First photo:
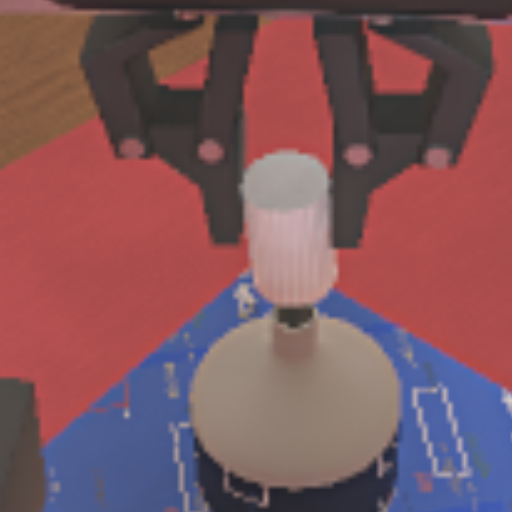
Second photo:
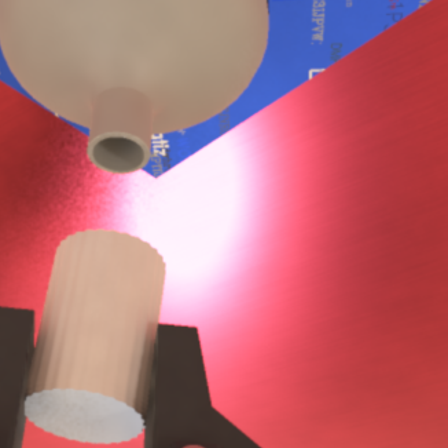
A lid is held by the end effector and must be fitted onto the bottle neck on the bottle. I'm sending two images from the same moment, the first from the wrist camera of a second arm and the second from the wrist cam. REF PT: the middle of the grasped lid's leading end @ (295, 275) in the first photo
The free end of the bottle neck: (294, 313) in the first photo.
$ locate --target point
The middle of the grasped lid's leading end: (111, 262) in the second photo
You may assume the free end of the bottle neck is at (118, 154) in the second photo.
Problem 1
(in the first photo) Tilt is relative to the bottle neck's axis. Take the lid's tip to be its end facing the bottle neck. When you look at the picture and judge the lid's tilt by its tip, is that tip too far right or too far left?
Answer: The tip is too far right.
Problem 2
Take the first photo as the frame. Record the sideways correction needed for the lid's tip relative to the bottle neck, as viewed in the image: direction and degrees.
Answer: Left, 3.8°
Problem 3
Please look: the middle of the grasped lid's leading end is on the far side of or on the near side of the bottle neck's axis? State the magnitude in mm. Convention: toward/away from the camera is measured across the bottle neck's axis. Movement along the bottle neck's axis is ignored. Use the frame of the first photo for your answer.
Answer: near side, 5.6 mm
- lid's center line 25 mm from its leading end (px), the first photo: (285, 189)
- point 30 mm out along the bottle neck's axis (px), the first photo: (292, 215)
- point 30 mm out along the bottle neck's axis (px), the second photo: (102, 309)
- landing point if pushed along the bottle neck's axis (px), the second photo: (119, 176)
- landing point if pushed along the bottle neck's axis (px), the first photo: (295, 332)
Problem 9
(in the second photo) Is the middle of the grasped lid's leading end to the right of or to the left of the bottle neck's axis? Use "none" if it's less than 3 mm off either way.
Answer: none
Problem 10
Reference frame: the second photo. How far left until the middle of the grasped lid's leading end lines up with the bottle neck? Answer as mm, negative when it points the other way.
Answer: 0.6
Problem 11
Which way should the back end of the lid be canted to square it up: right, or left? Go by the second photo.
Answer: It should be canted right.
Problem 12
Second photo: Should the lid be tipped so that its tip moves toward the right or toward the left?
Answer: Its tip should move toward the left.
